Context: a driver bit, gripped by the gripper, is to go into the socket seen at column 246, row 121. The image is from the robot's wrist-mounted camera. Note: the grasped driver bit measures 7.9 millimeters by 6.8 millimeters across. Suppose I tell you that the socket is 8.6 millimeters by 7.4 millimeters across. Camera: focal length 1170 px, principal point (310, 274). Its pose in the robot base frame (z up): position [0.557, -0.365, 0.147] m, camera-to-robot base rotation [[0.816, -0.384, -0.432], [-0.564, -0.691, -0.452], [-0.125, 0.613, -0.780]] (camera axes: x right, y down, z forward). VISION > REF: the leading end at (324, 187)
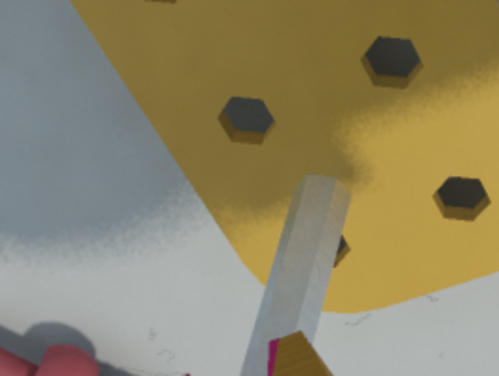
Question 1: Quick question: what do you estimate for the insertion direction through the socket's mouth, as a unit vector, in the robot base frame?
[0.00, 0.00, -1.00]
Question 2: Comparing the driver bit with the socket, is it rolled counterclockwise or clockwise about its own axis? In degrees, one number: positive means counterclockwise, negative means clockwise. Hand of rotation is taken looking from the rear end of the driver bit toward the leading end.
1
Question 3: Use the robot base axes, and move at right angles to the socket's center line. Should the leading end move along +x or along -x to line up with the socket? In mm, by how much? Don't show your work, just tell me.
-x, 7.3 mm
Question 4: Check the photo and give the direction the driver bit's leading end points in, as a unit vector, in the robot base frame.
[0.29, 0.22, -0.93]
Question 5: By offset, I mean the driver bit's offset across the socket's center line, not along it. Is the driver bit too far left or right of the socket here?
right
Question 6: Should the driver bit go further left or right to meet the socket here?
left
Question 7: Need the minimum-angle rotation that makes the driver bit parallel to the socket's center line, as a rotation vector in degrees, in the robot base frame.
[-13, 17, 0]
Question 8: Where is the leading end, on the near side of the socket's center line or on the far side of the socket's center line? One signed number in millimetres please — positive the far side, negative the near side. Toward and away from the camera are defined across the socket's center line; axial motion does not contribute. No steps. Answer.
1.7
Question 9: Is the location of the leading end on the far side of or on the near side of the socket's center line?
far side
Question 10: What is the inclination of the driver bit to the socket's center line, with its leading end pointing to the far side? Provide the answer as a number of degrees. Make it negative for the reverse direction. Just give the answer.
-21
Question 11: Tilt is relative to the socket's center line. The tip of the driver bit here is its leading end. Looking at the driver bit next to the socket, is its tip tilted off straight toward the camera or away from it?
Its tip is tilted off toward the camera.
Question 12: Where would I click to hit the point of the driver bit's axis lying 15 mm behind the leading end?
(298, 279)
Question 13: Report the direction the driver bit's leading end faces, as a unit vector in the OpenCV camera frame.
[0.23, -0.83, 0.50]
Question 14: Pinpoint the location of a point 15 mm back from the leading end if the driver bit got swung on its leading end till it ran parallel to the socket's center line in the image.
(310, 253)
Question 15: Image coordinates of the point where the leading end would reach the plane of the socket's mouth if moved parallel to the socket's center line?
(331, 154)
